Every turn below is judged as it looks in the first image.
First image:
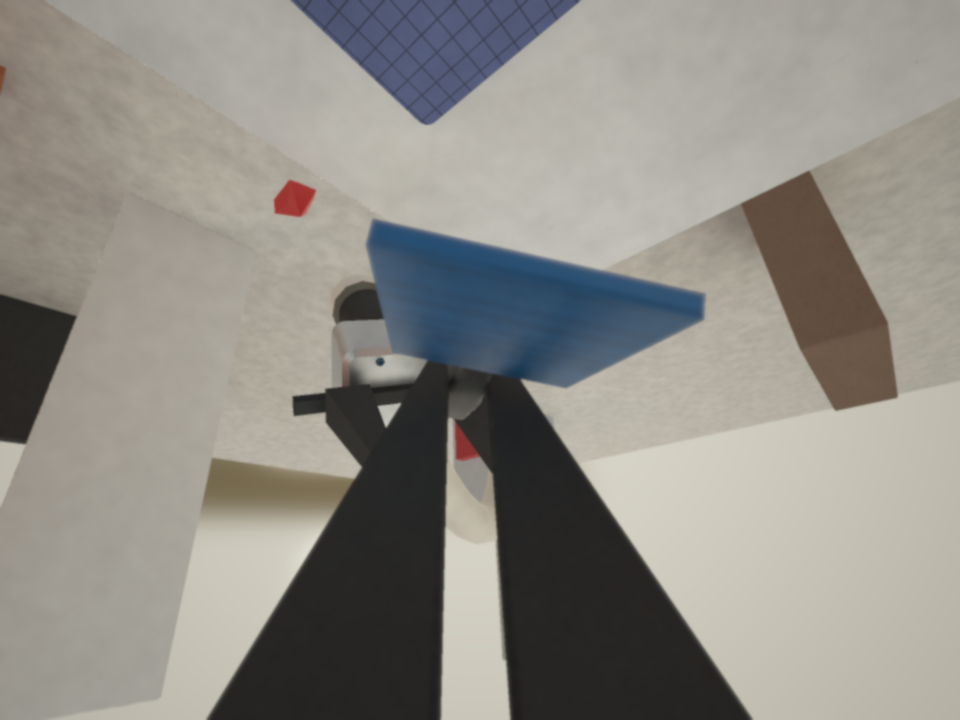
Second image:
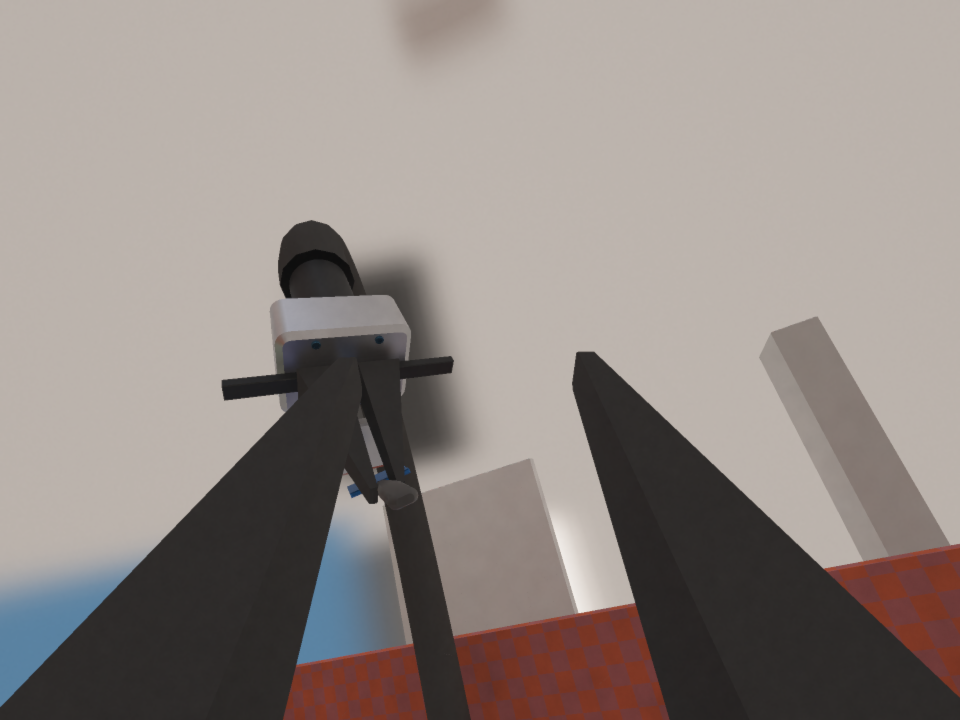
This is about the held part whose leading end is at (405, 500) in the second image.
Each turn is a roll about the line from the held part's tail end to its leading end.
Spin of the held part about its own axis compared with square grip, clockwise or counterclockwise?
clockwise

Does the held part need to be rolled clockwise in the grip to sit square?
no

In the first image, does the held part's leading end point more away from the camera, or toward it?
away

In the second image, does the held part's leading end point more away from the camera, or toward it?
toward
